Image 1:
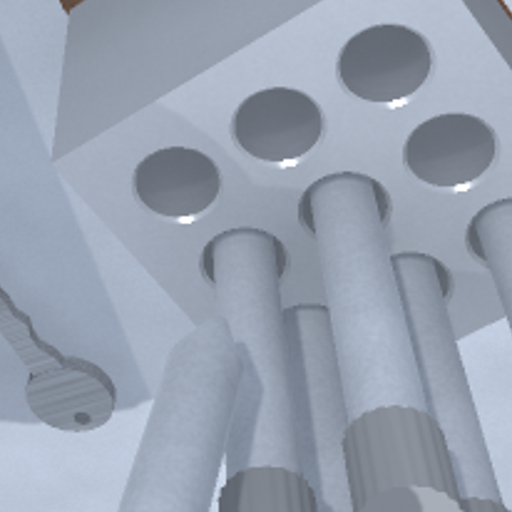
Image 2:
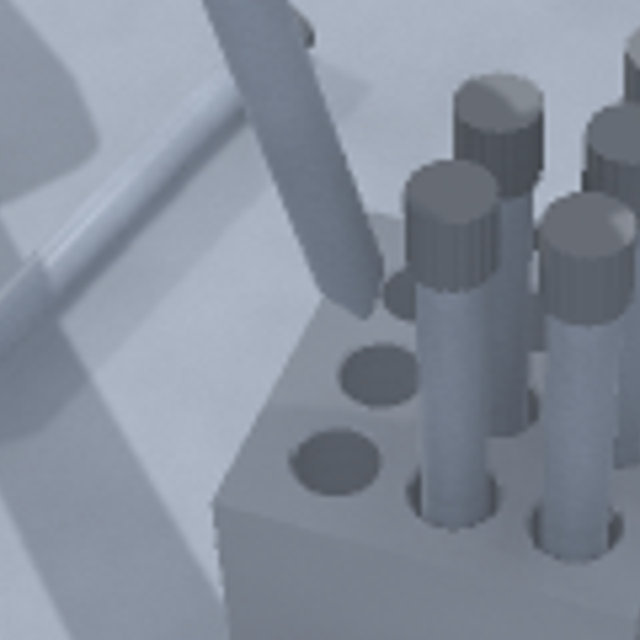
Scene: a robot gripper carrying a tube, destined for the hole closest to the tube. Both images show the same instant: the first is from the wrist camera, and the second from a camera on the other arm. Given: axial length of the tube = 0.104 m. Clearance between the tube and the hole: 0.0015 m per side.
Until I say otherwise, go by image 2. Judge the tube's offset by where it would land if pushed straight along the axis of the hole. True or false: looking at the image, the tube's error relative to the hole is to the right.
True

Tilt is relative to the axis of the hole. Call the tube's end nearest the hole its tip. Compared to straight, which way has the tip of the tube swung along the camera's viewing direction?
Away from the camera

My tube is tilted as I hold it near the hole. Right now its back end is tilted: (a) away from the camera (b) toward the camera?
b

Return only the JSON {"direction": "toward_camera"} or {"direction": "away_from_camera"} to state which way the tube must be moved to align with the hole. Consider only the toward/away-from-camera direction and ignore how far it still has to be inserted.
{"direction": "toward_camera"}

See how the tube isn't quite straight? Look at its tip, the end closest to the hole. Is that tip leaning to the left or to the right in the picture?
Right

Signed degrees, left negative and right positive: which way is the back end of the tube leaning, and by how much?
-12°

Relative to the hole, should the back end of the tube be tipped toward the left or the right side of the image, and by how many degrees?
Toward the right side, 12 degrees
